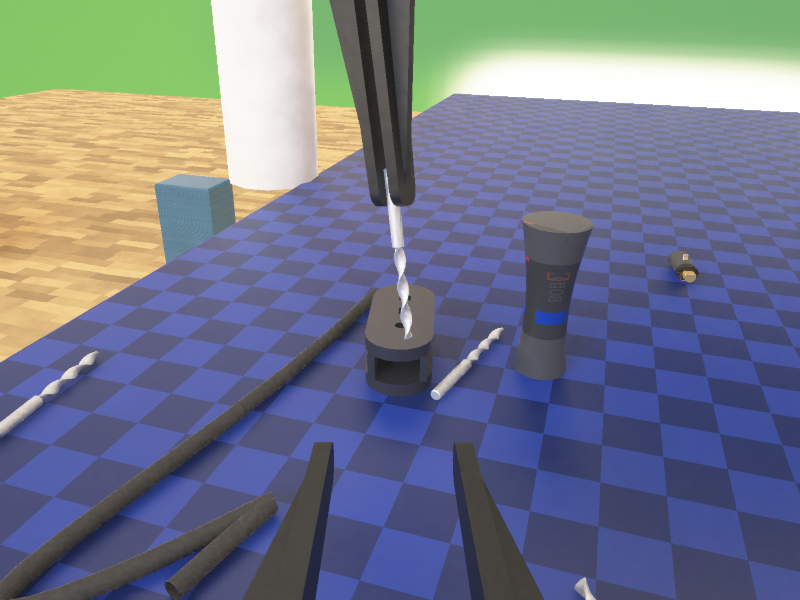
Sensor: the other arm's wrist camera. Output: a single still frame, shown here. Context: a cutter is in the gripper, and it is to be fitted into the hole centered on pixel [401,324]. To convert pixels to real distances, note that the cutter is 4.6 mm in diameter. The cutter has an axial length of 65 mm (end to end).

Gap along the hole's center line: 4.3 mm
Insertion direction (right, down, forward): [-0.01, 0.90, 0.43]
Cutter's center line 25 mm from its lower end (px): x=401, y=275
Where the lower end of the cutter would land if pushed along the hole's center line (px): x=408, y=347

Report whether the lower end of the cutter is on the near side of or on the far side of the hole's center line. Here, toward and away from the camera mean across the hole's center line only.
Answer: Near side

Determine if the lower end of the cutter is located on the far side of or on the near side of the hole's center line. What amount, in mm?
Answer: 18.6 mm to the near side

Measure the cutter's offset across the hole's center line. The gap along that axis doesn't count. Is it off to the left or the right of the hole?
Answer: right

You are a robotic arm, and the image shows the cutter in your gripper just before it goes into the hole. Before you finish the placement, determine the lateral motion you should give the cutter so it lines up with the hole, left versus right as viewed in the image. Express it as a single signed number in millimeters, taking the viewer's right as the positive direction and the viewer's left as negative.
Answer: -2.8 mm

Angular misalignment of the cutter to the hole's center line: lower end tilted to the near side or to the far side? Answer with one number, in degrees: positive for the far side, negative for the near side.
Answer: -8.8

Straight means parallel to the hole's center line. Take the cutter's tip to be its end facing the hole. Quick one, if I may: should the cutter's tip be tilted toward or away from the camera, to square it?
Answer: Away
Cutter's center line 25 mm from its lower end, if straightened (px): x=409, y=278
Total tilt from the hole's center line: 11.3°
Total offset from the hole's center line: 18.8 mm
